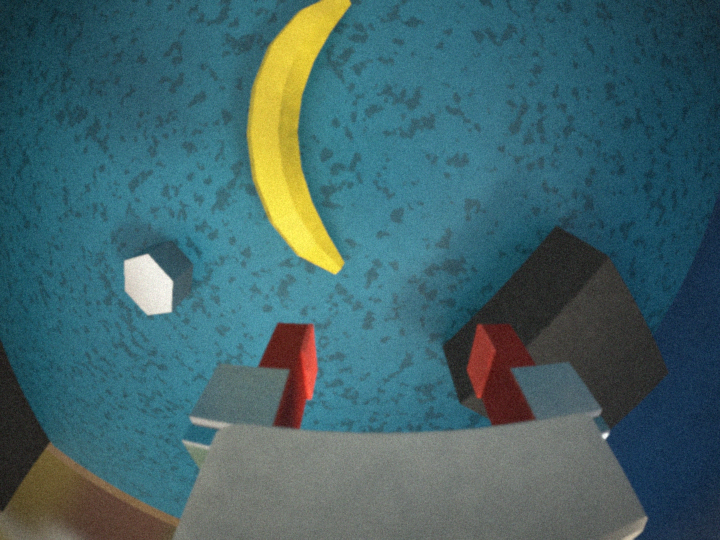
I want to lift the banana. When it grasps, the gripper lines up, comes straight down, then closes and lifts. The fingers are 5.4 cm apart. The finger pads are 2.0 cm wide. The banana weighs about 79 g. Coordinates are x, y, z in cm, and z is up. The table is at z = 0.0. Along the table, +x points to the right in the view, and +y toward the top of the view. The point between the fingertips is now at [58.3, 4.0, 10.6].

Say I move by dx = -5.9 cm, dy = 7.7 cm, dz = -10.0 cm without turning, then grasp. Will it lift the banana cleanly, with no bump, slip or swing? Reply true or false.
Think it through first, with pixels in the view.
Open fingertips: [241, 128] and [329, 122]
Their height above the table: 0.6 cm
Way in: clear.
The fingers overlap it by 2.0 cm from their tips.
Width at the pads: 3.2 cm
Once gripped, the pads press on it head-on.
Weight: about 79 g
Center of mass: [287, 131], 0.9 cm horizontally from the middle of where it's gripped
The pads can hold that.
Answer: true

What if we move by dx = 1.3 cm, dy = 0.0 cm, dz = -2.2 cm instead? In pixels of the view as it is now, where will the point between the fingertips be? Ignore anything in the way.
[422, 315]

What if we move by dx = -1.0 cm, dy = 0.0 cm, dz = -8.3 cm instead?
[368, 259]

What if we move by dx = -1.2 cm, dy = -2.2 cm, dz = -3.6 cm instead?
[361, 339]

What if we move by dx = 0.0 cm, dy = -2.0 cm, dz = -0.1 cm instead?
[391, 389]
